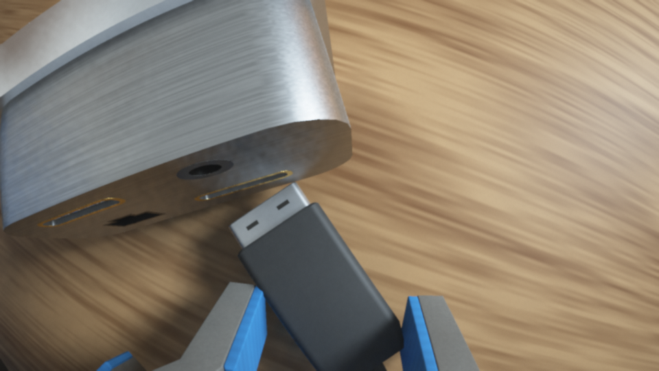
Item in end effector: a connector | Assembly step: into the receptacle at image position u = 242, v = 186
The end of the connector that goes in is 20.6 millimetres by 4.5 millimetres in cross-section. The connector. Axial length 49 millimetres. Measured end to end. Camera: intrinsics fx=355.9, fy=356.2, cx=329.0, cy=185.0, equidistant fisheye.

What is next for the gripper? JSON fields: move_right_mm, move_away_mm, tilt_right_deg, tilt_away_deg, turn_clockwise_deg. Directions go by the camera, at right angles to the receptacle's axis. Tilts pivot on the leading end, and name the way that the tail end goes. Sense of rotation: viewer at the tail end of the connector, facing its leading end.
{"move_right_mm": -3.5, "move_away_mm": -11.1, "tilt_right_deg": -18, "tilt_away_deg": 4, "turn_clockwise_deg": -4}
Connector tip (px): (262, 204)
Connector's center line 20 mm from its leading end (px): (306, 271)
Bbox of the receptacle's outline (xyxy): [200, 172, 287, 199]
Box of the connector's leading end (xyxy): [228, 181, 296, 227]
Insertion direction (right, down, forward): [-0.27, -0.95, 0.15]
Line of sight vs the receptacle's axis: 78.1°
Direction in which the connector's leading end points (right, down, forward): [-0.56, -0.82, 0.14]
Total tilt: 18.7°
